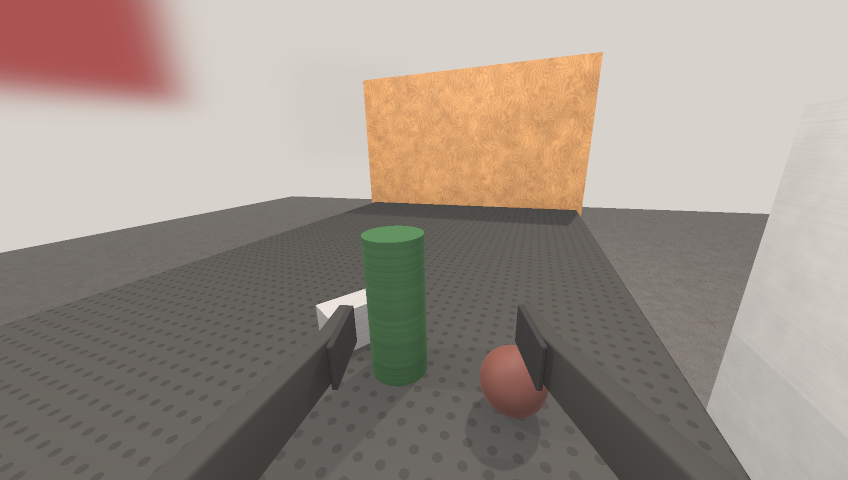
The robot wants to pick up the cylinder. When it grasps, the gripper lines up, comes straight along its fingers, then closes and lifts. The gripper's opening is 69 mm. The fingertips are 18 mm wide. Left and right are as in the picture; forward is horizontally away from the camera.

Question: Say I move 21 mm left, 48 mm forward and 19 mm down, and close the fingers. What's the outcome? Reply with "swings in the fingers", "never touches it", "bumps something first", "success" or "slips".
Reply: success

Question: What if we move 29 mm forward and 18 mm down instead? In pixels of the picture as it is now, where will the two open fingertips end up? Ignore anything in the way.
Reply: [370, 321] and [497, 321]

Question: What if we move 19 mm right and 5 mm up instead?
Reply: [398, 312] and [561, 311]

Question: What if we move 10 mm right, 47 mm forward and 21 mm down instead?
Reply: [392, 310] and [507, 309]

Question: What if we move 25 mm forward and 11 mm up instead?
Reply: [364, 276] and [502, 275]

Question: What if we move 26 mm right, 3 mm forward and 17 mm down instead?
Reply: [416, 350] and [568, 349]

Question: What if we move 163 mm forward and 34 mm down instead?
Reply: [395, 261] and [464, 261]

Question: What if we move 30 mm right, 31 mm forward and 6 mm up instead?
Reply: [423, 278] and [555, 277]
